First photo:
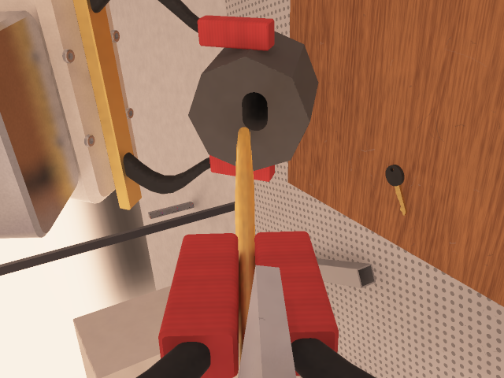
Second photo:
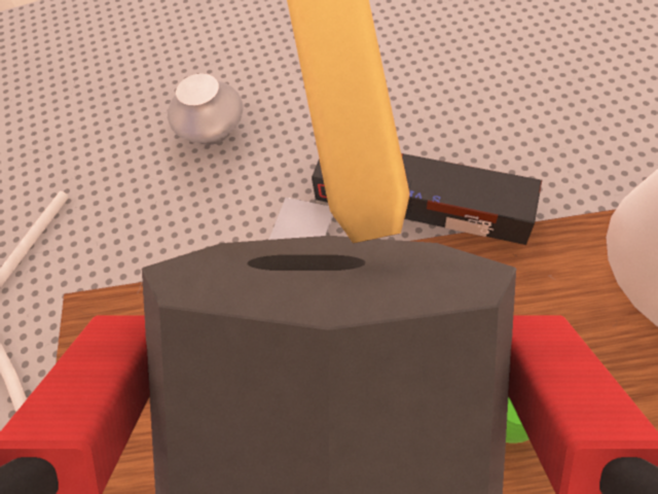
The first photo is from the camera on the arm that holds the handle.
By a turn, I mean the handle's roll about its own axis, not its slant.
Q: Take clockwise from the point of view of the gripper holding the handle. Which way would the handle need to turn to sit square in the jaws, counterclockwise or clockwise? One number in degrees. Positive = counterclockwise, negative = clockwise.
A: 8.8
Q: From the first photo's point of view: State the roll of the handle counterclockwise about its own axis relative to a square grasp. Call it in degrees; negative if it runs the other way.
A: -8.8
